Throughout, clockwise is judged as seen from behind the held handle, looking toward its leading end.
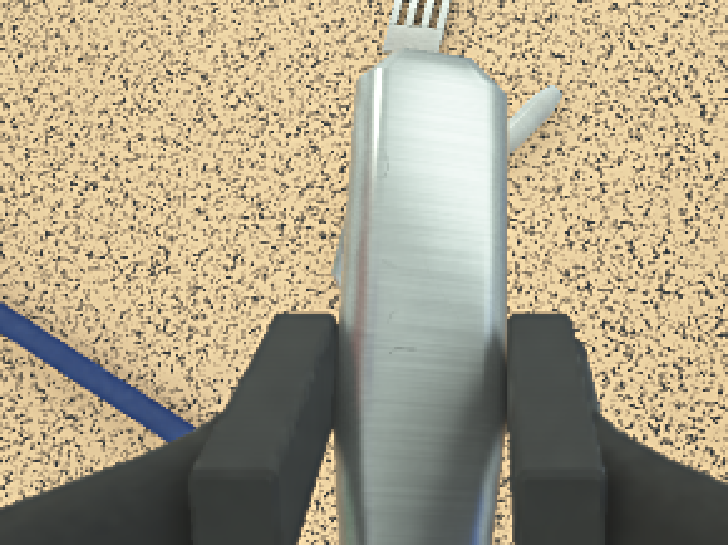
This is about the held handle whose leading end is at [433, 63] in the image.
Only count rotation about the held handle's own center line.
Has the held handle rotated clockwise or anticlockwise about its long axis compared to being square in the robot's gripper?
clockwise
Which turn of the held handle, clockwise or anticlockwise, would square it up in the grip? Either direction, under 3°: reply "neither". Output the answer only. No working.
anticlockwise
